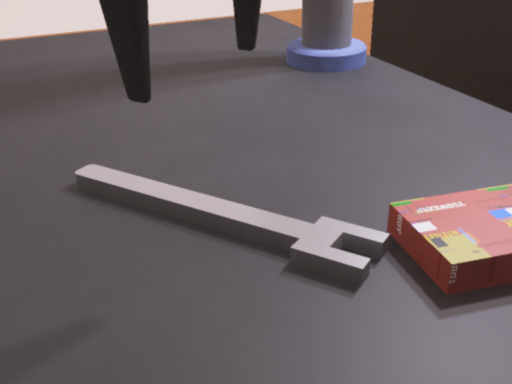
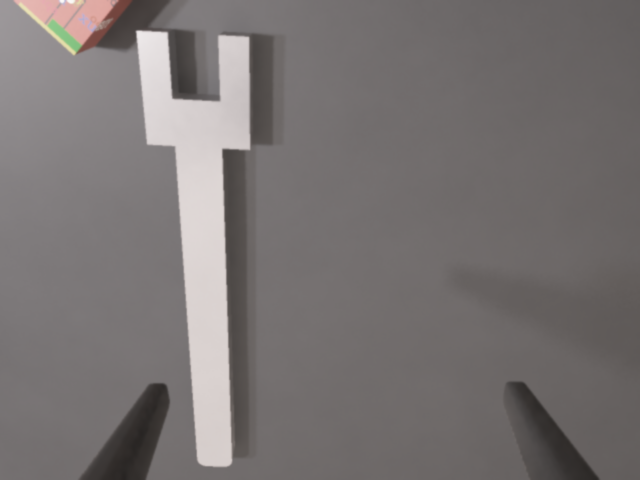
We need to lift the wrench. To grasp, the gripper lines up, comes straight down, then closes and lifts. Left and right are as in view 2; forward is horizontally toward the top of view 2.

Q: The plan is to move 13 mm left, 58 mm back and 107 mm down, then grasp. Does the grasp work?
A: No
